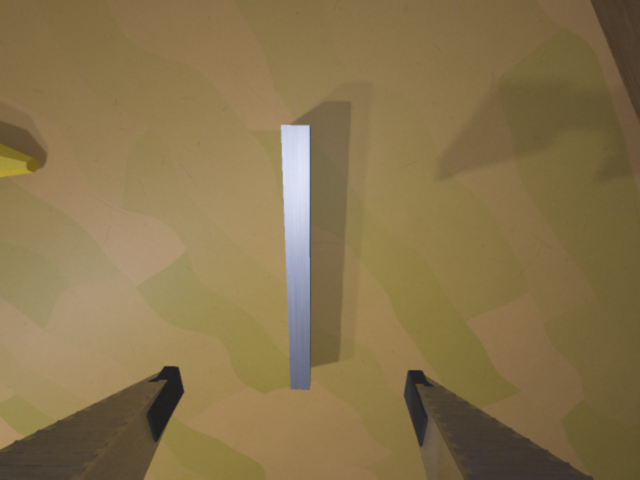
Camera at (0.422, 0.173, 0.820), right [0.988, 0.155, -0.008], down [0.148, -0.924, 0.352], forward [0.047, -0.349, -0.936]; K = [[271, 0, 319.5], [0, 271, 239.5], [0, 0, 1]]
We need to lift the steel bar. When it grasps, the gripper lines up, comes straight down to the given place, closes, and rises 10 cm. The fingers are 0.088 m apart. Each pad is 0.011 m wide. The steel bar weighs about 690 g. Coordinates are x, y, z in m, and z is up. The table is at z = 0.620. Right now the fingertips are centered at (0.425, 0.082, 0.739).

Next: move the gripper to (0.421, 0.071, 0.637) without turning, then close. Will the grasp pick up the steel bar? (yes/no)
yes

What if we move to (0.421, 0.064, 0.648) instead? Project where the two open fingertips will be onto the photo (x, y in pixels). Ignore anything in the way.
(237, 292) and (356, 294)

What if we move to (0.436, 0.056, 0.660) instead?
(253, 314) and (378, 316)

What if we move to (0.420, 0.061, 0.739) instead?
(170, 415) and (379, 419)

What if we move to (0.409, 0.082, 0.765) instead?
(85, 442) and (375, 447)
